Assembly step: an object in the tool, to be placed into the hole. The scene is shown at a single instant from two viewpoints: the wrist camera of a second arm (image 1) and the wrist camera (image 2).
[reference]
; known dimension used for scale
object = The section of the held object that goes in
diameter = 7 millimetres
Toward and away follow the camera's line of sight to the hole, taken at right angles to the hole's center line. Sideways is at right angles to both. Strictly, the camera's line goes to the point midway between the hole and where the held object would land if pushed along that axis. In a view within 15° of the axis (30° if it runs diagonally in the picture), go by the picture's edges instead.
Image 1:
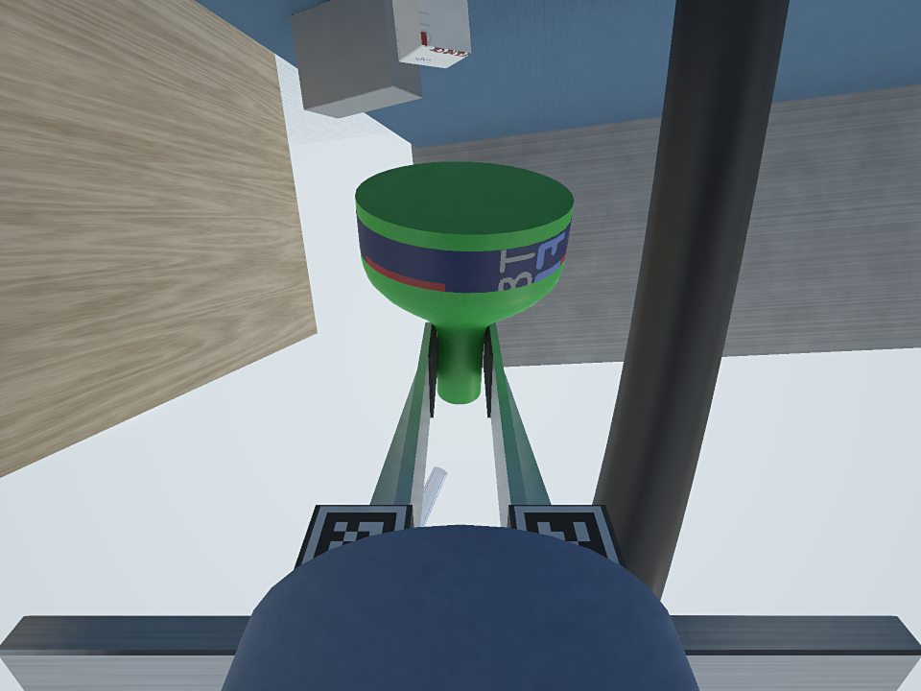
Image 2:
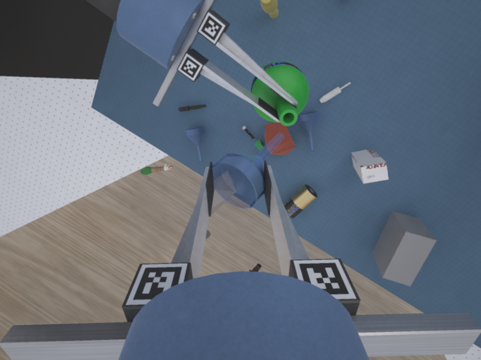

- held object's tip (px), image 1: (440, 470)
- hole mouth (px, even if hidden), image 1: (458, 389)
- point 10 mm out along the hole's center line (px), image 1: (458, 411)
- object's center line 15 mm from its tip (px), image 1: (424, 505)
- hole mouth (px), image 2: (288, 118)
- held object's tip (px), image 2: (281, 136)
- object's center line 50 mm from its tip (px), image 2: (245, 172)
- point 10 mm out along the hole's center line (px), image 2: (290, 123)
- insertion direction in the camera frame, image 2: [-0.02, -0.62, 0.78]
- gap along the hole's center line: 0.032 m
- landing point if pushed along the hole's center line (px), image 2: (275, 117)
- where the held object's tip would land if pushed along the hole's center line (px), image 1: (440, 407)

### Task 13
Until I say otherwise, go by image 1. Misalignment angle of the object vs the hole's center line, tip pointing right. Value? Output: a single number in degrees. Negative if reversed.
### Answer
23

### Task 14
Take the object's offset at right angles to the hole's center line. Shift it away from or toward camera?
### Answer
Away

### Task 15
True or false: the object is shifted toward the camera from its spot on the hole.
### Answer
True

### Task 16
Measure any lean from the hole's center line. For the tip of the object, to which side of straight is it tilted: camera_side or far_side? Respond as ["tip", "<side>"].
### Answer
["tip", "far_side"]

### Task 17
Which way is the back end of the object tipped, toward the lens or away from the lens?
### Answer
Toward the lens

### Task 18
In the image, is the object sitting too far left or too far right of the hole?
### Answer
Left

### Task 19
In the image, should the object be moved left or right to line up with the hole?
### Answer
Right

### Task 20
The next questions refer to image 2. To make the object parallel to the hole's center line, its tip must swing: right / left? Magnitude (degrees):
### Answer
left, 34°

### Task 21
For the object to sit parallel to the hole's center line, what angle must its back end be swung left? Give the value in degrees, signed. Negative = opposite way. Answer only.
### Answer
-34
